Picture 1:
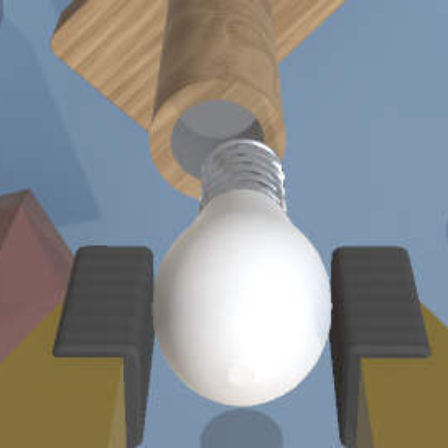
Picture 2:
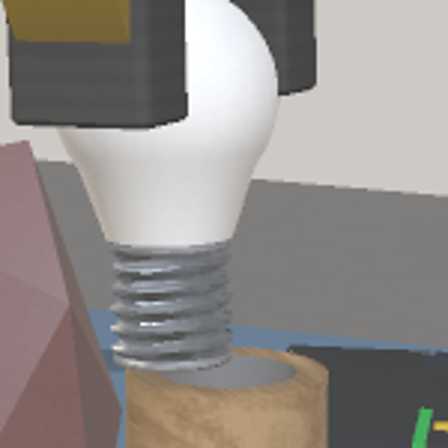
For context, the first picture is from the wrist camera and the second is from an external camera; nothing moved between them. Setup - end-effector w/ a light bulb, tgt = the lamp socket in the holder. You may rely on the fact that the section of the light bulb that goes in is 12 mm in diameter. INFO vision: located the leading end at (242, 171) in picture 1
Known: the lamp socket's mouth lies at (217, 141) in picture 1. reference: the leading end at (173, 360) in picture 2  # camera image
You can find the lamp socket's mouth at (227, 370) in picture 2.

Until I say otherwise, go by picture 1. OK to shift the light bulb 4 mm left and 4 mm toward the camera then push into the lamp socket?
No. Swing the light bulb's rear end 3° toward the camera, pivoting on its leading end. Then make that move, and push it straight in.
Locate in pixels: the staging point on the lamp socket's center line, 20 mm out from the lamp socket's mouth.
(216, 229)
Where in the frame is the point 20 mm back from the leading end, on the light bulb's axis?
(242, 271)
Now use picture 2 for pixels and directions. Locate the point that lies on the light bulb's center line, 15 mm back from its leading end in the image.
(168, 205)
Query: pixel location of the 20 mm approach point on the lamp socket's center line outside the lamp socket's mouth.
(229, 166)
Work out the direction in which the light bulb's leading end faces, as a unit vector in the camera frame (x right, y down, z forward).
[0.01, 0.97, 0.23]
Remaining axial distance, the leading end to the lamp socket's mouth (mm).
1 mm
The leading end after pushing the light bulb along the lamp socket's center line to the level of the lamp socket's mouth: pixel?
(173, 374)
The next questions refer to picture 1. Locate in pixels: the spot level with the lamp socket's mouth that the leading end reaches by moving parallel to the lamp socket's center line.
(242, 166)
